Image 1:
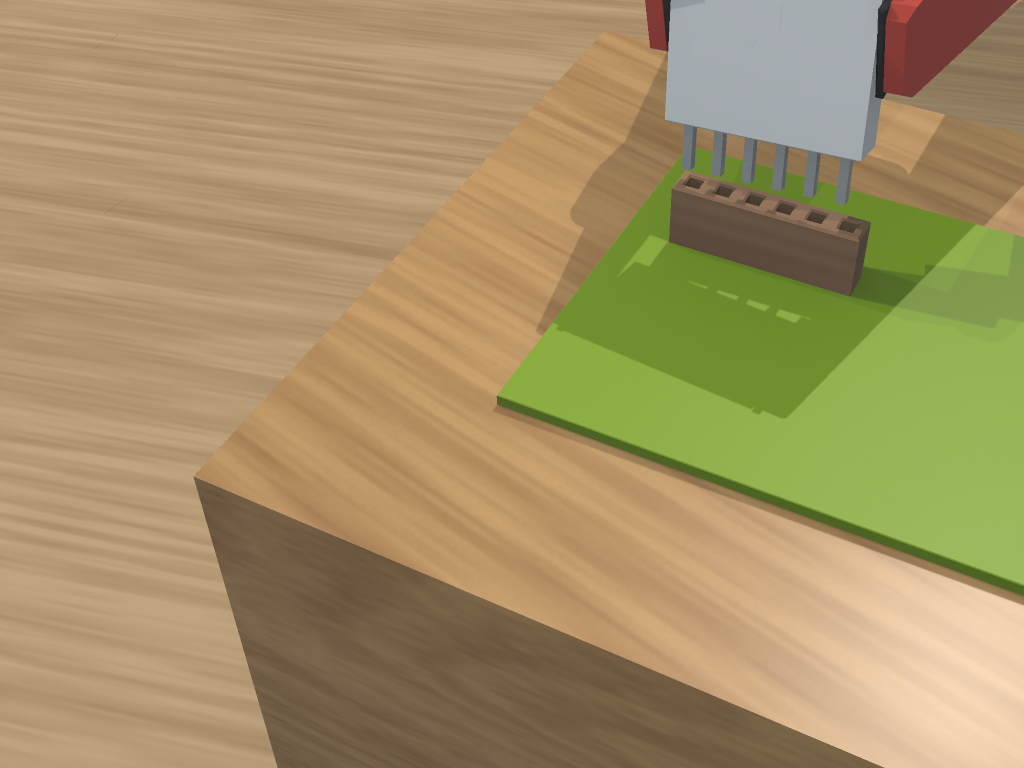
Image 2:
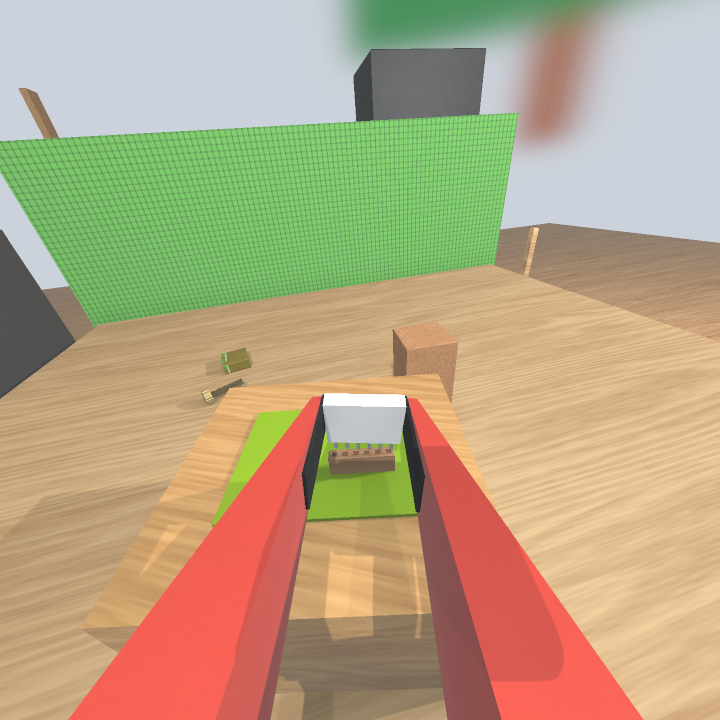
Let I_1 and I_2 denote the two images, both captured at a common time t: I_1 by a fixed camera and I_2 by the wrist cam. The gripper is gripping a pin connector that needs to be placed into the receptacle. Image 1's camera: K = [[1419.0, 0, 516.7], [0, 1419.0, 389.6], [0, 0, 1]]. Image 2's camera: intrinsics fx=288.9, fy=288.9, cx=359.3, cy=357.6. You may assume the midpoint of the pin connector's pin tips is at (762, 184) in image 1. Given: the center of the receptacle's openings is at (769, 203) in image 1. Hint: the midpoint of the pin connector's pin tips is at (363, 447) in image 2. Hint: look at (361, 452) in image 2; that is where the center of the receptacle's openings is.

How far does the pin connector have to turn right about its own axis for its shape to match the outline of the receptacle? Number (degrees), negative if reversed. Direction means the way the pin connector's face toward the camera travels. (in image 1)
2.4
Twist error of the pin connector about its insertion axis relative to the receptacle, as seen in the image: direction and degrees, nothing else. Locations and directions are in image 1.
clockwise 2.4°
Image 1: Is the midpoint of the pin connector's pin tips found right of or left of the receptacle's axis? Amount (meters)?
0.0014 m left
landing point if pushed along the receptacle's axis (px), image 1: (761, 200)
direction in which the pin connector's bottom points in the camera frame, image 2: [0.00, 0.74, 0.67]
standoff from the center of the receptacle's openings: 0.0032 m
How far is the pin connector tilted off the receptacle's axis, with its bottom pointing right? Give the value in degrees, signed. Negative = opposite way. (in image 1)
0.9
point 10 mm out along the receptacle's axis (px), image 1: (776, 149)
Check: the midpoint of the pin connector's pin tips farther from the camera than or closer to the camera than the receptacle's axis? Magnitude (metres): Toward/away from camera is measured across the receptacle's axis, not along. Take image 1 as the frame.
0.0004 m farther
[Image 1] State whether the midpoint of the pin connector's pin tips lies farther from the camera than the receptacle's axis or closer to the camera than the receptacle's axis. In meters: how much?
0.0004 m farther
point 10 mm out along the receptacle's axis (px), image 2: (359, 437)
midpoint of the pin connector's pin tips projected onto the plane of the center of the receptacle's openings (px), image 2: (364, 452)
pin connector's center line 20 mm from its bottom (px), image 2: (364, 421)
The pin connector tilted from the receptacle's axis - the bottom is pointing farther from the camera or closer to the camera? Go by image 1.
closer
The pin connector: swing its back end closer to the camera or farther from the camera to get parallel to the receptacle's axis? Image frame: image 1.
closer
